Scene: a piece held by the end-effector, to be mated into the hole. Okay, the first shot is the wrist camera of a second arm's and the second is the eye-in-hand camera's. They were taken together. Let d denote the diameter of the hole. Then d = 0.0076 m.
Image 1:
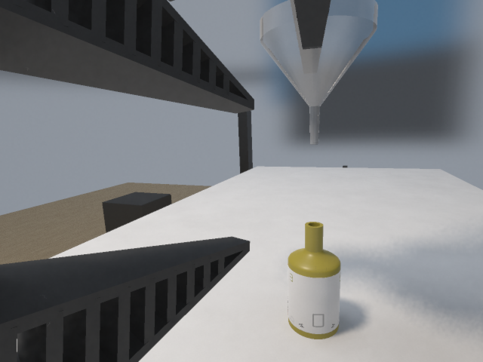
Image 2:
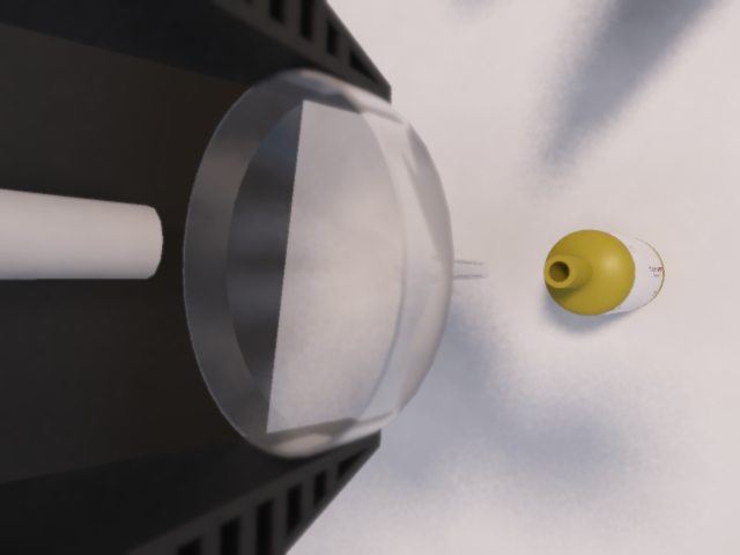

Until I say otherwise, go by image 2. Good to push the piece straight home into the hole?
Yes. It's lined up and straight, so slide it straight in.

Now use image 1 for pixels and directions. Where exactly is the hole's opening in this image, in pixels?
(314, 224)

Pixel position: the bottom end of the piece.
(314, 144)

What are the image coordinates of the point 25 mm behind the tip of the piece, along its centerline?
(314, 102)

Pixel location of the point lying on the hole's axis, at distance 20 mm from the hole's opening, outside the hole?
(314, 194)

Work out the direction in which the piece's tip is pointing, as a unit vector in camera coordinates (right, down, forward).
[0.04, 0.98, 0.18]

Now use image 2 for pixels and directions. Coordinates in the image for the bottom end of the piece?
(483, 269)

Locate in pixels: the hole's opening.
(559, 271)

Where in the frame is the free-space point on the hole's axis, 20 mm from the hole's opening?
(533, 270)

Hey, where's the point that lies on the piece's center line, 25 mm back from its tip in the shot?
(428, 268)

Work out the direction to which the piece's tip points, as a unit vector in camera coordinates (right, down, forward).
[0.70, 0.00, 0.71]

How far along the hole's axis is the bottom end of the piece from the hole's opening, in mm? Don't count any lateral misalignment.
52.0 mm

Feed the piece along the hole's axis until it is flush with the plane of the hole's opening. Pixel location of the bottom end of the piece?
(560, 272)

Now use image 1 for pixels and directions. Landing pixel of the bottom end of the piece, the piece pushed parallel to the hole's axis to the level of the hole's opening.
(313, 224)
